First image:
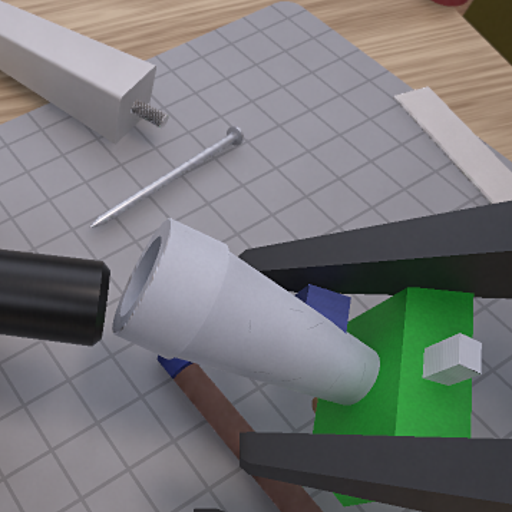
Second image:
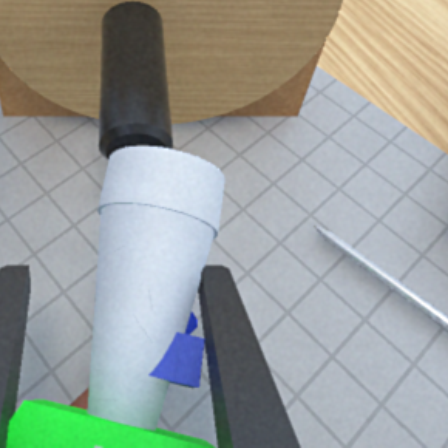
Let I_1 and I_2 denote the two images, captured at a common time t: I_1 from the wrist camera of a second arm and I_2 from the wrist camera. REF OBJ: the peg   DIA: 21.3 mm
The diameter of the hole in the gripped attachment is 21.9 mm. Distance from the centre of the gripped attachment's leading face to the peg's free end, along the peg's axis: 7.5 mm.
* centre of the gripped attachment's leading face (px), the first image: (140, 276)
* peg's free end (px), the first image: (105, 304)
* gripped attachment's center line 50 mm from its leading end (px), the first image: (321, 360)
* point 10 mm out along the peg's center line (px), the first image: (146, 310)
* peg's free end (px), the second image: (135, 151)
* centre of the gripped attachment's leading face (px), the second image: (166, 170)
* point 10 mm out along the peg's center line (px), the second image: (136, 182)
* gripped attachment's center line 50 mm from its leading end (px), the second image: (129, 373)
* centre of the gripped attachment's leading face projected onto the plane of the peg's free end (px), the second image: (164, 147)
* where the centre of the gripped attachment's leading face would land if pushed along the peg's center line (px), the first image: (109, 272)
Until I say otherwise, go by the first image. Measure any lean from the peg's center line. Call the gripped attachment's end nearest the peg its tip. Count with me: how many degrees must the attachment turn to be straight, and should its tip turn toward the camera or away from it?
6 degrees, away from the camera.
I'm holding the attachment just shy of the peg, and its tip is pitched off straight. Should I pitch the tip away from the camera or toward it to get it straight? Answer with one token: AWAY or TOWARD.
AWAY
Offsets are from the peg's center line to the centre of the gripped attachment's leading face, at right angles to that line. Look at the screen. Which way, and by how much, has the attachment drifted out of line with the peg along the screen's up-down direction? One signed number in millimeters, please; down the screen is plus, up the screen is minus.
-7.9 mm
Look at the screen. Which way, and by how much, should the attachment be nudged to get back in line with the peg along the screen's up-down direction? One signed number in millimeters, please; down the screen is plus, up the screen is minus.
+7.9 mm
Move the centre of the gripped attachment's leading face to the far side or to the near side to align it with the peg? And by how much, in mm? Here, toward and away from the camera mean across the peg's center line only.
near side, 2.3 mm
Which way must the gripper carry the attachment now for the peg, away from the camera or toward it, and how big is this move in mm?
Toward the camera, 2.3 mm.
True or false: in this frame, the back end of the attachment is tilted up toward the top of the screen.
False
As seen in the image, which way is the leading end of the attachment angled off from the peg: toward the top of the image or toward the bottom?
top
